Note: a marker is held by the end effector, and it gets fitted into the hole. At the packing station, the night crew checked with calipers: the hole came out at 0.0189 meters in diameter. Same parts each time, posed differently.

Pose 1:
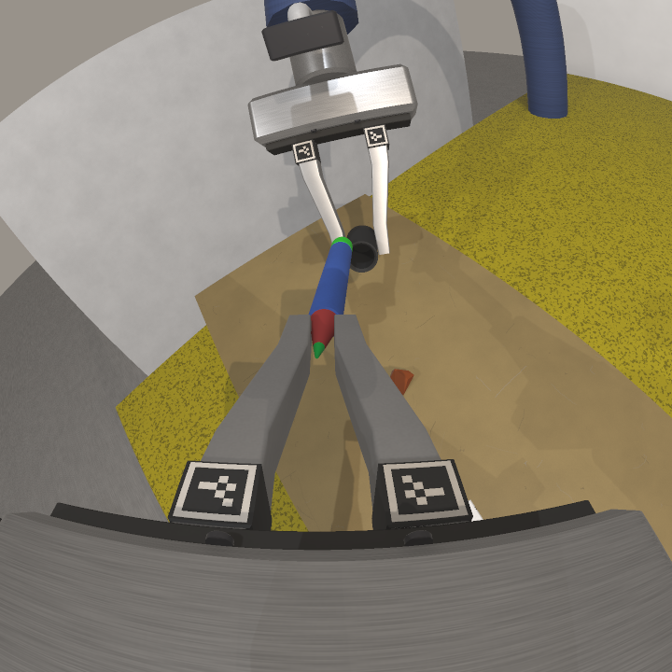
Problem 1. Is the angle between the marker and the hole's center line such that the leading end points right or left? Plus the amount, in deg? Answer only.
0°
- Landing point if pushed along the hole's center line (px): x=342, y=246
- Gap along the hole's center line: 1.5 mm

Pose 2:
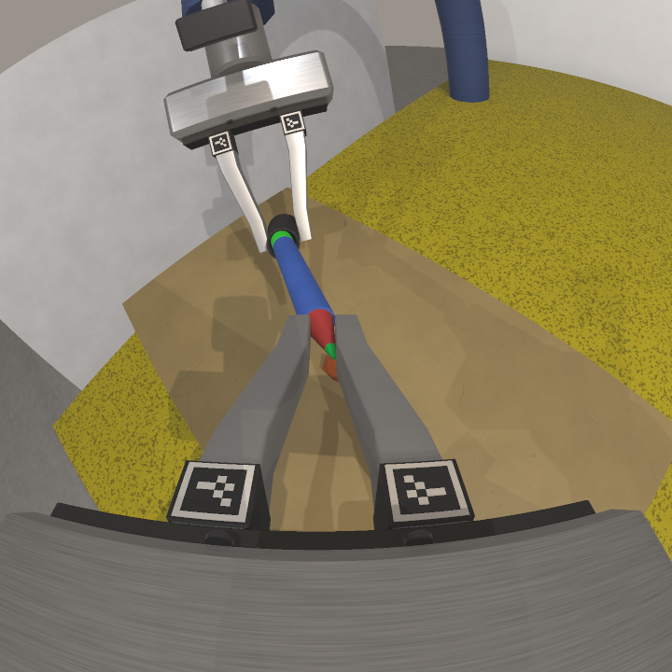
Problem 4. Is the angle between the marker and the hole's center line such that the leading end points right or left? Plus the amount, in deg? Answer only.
Left, 9°
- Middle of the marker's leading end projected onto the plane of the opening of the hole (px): x=281, y=240
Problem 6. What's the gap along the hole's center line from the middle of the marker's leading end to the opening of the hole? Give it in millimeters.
Hard to tell at this size: about 0 to 22 mm. A closer look would help.

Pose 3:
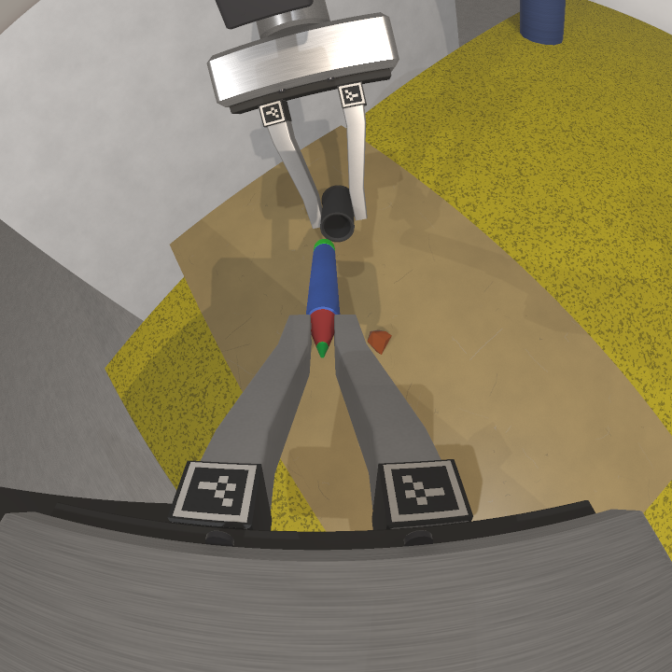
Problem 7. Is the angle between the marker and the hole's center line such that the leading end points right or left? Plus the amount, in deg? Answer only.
Left, 1°
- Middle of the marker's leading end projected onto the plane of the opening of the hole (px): x=324, y=246
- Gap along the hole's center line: 2.3 mm

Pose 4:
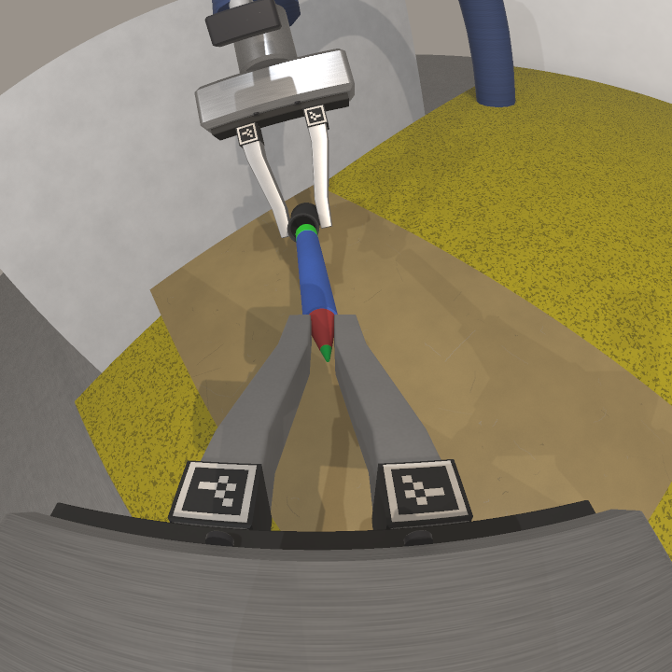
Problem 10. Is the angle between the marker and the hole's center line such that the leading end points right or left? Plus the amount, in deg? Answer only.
Left, 6°
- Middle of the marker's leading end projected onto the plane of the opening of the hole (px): x=307, y=229
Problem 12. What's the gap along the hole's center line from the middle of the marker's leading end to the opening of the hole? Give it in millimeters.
Hard to tell from nearly end-on: about 9 to 39 mm. A side view would settle it.

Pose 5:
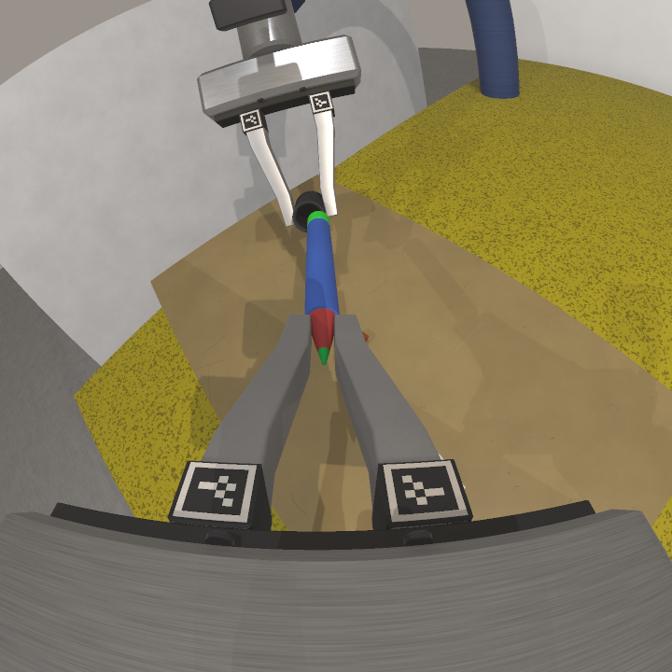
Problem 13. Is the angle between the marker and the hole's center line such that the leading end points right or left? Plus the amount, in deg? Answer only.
Left, 2°
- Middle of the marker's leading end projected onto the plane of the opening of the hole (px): x=318, y=217
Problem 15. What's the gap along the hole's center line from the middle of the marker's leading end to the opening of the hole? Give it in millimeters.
Hard to tell from nearly end-on: about 5 to 34 mm. A side view would settle it.

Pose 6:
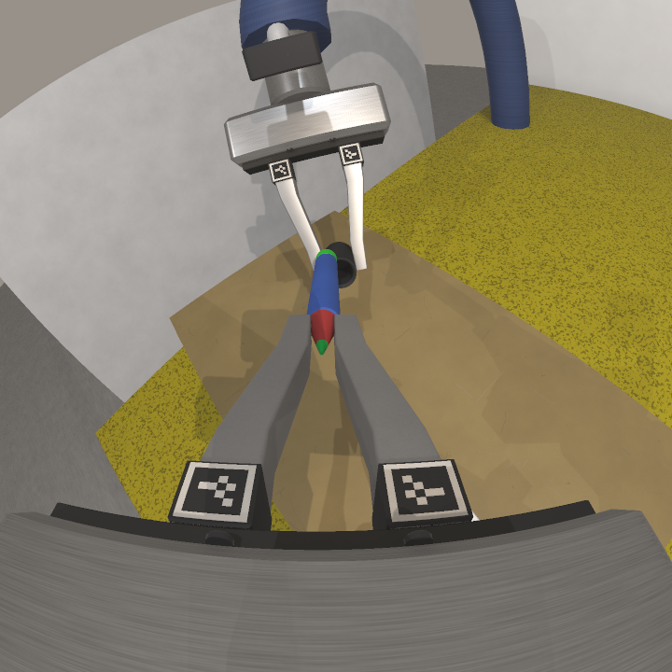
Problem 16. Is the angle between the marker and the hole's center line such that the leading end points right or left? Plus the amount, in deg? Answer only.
0°
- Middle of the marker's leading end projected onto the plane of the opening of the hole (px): x=326, y=258
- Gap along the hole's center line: 2.3 mm

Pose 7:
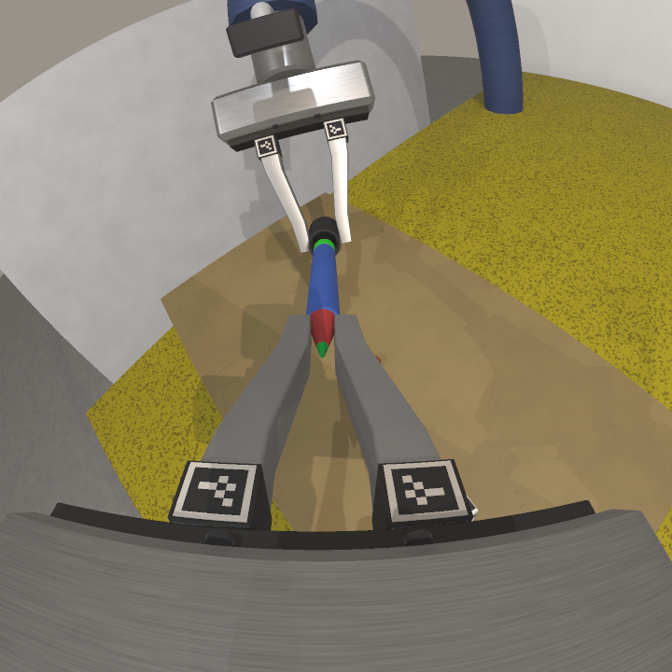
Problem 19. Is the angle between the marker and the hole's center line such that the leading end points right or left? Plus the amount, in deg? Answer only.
0°
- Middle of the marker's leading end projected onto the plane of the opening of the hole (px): x=324, y=245
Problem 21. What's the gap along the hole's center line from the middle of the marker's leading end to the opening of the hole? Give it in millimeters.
Hard to tell from nearly end-on: about 3 to 32 mm. A side view would settle it.

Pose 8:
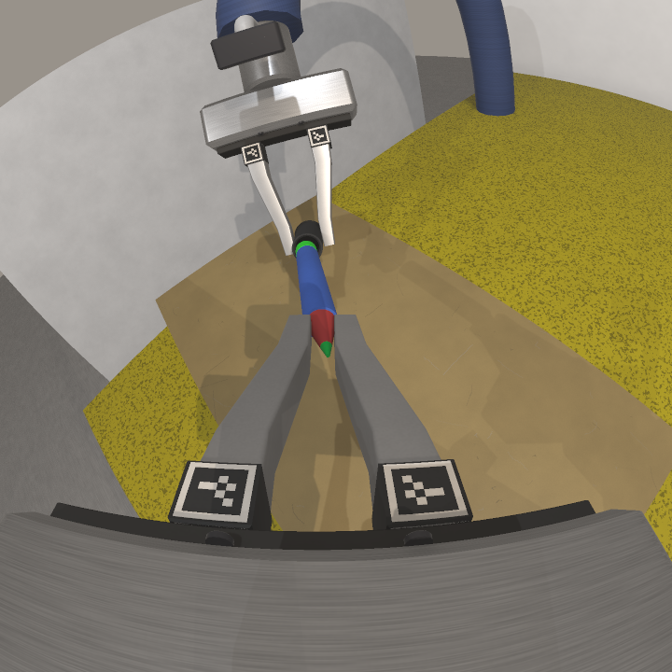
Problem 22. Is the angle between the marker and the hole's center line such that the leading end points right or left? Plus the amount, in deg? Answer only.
Left, 6°
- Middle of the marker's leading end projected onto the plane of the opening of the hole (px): x=307, y=243
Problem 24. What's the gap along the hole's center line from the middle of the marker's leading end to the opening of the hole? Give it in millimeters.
Hard to tell at this size: about 14 to 45 mm. A closer look would help.
